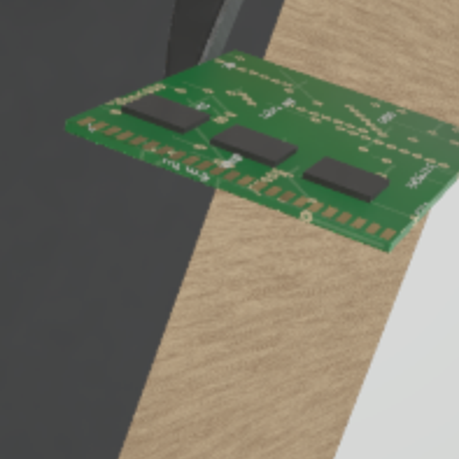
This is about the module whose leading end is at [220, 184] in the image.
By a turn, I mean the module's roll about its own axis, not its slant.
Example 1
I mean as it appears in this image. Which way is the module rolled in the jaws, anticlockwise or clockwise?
Clockwise
